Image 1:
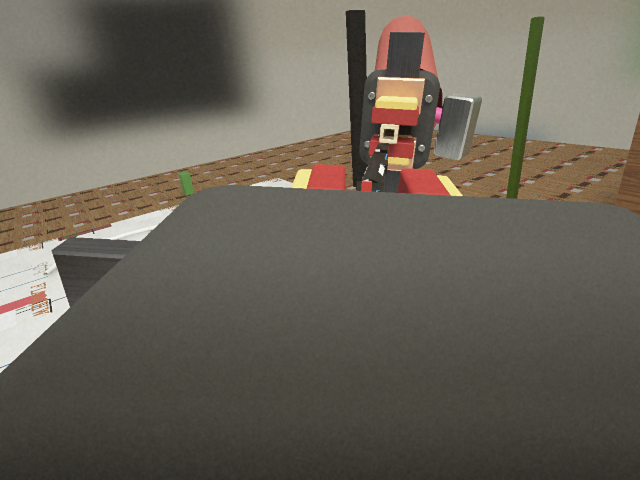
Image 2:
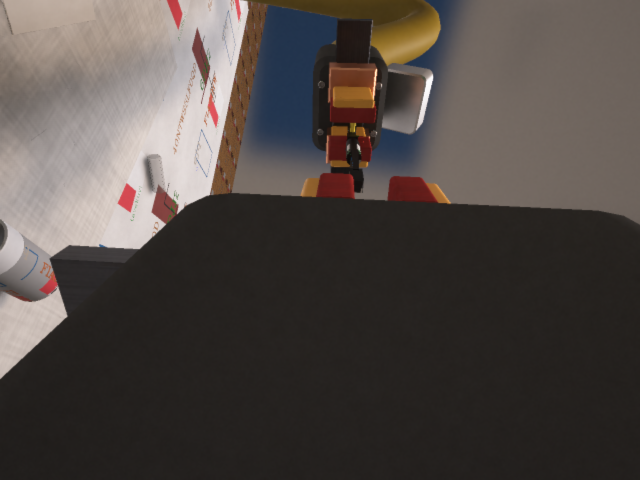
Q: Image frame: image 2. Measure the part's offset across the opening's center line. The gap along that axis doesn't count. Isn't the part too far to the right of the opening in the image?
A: No

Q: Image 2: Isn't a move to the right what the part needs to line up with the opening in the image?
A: Yes
